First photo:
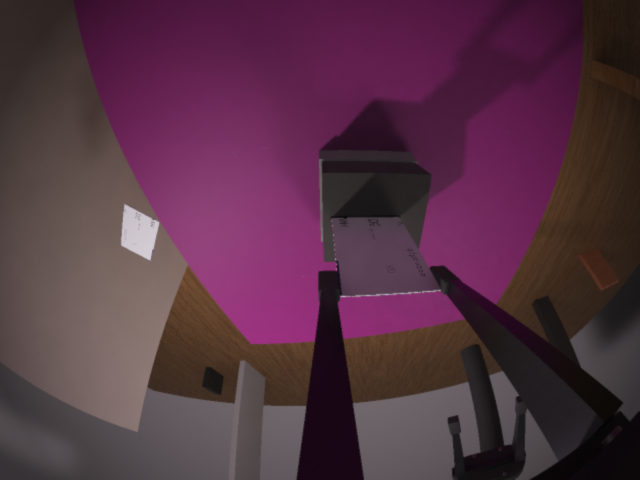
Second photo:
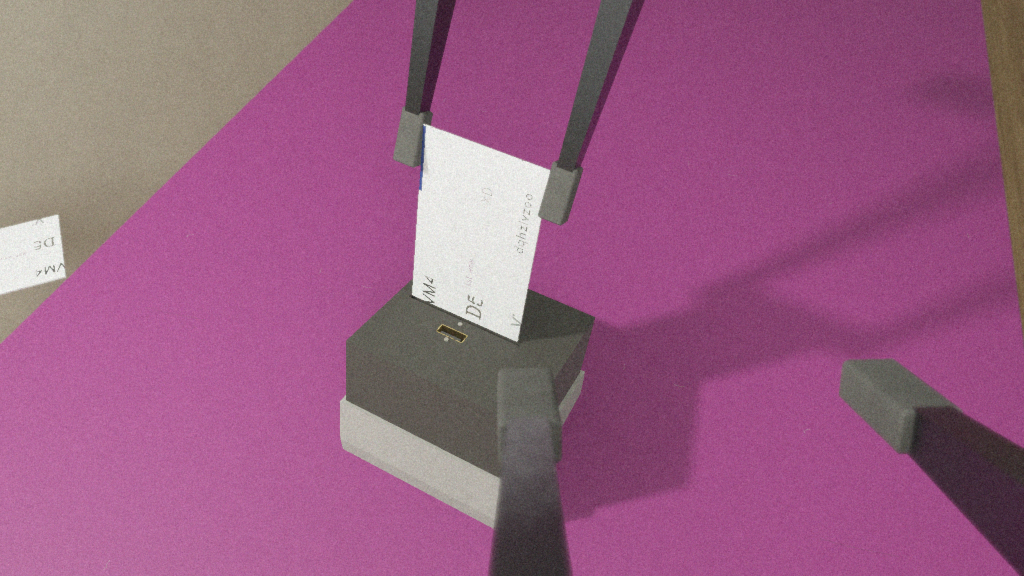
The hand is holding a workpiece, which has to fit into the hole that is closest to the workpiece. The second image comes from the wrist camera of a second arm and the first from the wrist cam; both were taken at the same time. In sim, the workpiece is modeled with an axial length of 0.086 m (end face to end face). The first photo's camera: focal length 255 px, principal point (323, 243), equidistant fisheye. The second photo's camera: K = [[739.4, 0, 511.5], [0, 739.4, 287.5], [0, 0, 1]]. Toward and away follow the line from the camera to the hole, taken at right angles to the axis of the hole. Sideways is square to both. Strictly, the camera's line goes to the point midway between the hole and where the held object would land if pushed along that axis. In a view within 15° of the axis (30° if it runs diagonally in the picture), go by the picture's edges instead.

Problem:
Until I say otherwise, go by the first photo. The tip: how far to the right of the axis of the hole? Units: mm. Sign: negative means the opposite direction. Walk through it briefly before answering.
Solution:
Tip at (366, 217), hole at (366, 217)
Gap along the axis ≈ 0.2 mm
Pushed straight in, it lands at (366, 217)
Its miss has a component of 0.9 px to the left
Scale that way ≈ 1.27 px/mm
Offset = 0.9 / 1.27 = 0.7 mm
=> -0.7
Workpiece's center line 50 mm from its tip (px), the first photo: (379, 253)
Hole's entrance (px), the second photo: (465, 318)
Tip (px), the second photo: (463, 317)
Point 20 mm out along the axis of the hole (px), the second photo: (469, 284)
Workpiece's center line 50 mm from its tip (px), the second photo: (475, 225)
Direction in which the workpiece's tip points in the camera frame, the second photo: [-0.13, 0.77, 0.62]
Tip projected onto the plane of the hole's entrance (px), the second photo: (463, 317)
